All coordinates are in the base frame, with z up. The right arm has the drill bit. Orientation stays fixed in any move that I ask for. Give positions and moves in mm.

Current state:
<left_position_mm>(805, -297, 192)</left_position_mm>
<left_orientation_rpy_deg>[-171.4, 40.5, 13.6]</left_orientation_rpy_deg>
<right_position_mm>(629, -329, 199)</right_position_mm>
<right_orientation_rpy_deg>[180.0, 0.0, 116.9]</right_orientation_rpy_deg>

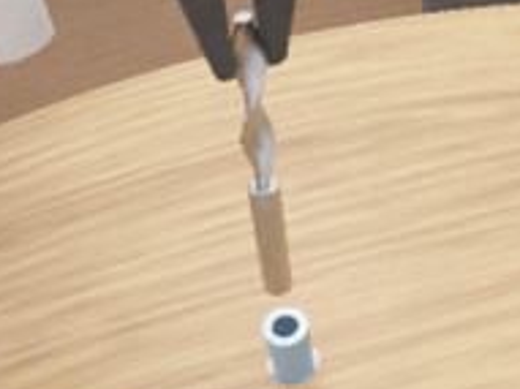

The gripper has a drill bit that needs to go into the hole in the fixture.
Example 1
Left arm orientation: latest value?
[-171.4, 40.5, 13.6]

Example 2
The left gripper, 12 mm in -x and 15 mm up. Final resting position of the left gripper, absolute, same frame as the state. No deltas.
(793, -297, 207)
